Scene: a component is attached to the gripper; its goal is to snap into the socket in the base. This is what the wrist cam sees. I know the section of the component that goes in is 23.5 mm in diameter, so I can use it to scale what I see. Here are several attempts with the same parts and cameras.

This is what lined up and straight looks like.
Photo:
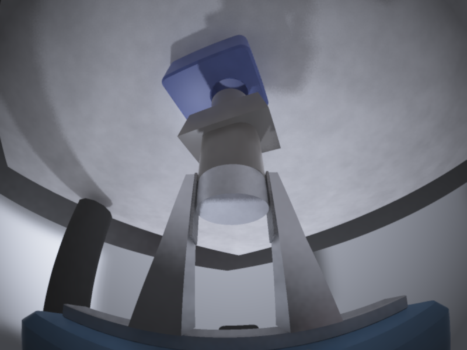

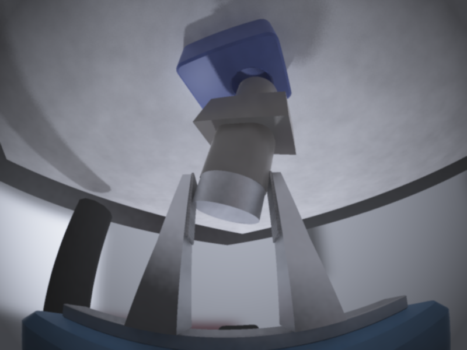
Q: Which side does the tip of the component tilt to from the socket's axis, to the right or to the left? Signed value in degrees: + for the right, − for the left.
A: +16
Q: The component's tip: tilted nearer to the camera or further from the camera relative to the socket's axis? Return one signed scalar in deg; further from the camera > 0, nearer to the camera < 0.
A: -1
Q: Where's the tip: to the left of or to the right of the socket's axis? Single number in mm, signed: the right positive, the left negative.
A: +3.0

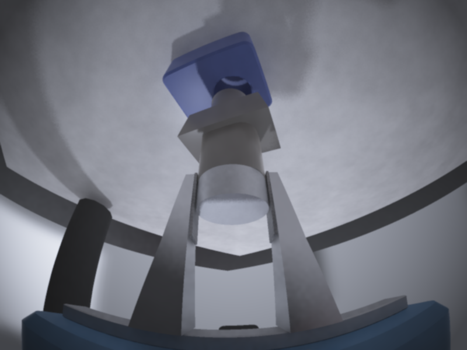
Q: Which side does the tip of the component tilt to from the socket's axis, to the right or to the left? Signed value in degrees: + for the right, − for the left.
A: 0
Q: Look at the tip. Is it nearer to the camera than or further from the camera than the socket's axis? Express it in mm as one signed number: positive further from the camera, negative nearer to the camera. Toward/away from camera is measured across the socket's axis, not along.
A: +3.0
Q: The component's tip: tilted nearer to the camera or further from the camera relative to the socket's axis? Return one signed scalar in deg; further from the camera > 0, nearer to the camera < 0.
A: 0
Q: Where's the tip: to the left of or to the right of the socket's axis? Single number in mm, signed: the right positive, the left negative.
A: -1.9

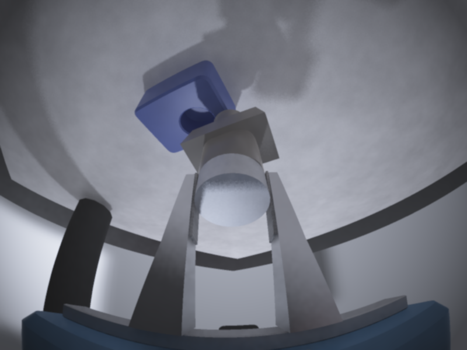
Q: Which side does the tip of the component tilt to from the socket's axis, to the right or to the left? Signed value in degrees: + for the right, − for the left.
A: +2
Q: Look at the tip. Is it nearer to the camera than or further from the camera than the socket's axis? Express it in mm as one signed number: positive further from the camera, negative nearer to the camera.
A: -2.9
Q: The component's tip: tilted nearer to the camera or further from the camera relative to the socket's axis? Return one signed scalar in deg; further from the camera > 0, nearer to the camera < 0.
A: +17
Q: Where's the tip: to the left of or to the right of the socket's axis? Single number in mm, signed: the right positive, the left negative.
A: +22.7

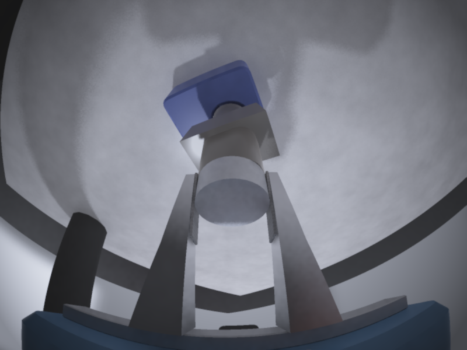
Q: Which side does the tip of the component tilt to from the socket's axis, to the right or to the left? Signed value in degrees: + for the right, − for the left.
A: 0
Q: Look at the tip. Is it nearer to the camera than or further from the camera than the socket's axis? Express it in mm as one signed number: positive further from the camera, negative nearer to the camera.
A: 0.0
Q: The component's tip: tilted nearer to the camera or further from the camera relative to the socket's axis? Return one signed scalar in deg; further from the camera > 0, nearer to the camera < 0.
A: 0
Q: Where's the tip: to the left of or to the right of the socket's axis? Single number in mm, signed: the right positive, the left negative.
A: 0.0

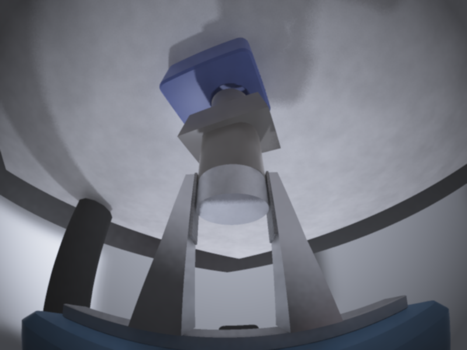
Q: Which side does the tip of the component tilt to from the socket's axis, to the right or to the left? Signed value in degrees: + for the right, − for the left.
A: 0
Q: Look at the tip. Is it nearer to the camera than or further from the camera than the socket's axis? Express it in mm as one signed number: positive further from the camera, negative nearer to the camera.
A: 0.0
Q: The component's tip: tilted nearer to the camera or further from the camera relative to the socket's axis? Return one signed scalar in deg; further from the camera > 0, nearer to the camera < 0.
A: 0
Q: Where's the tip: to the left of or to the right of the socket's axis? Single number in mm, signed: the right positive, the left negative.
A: -0.3

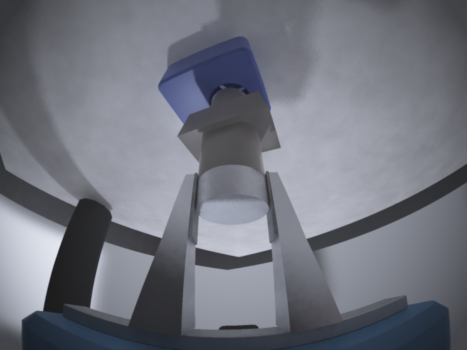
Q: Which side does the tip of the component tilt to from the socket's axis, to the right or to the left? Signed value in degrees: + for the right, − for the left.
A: 0
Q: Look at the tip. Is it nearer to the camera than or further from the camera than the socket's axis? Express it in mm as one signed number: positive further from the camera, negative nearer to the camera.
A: +0.3
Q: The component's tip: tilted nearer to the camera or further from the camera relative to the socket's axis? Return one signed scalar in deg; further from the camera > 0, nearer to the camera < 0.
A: 0
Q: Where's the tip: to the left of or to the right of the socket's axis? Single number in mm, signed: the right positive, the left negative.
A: -0.1

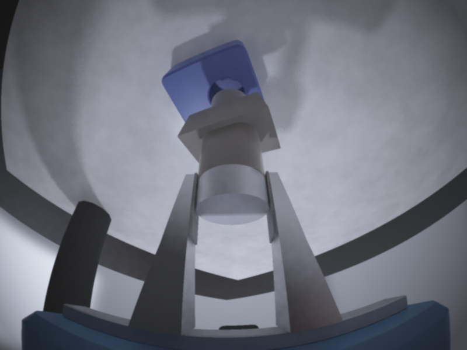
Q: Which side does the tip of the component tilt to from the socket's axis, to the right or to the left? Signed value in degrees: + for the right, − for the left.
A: -1
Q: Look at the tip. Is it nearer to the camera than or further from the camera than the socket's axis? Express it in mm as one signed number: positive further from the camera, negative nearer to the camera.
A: +0.1
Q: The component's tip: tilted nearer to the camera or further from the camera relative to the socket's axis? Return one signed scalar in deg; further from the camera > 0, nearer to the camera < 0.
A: -9
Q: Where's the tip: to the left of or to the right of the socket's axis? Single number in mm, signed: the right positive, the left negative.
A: +2.1
